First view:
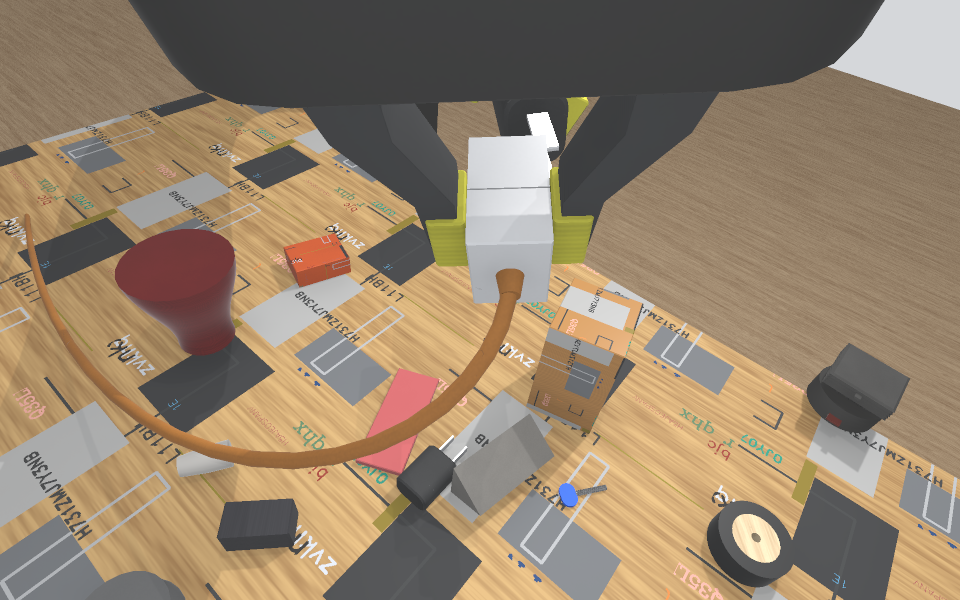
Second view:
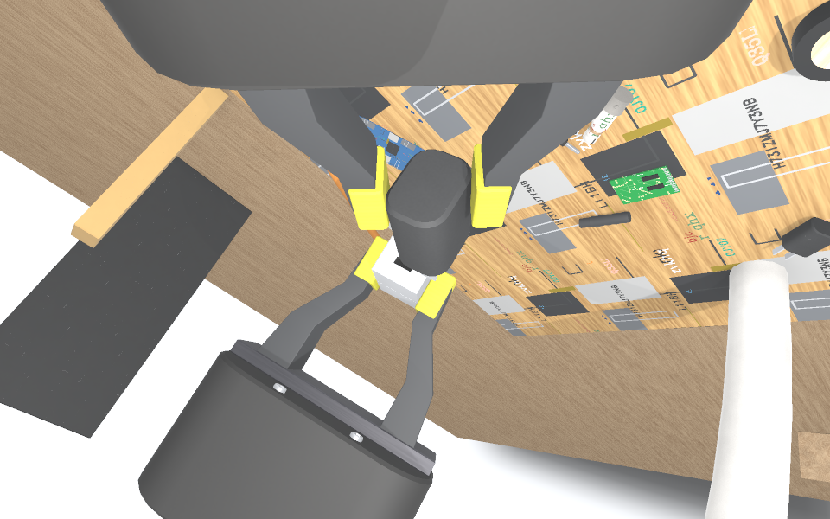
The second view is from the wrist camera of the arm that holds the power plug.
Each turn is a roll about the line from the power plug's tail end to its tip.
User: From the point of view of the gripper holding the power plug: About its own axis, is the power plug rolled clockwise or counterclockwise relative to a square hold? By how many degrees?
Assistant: clockwise, 30°
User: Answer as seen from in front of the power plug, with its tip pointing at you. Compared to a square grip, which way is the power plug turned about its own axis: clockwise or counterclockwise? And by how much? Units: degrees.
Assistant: counterclockwise, 30°
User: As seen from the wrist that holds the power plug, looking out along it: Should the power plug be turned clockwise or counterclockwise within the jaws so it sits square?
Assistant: counterclockwise
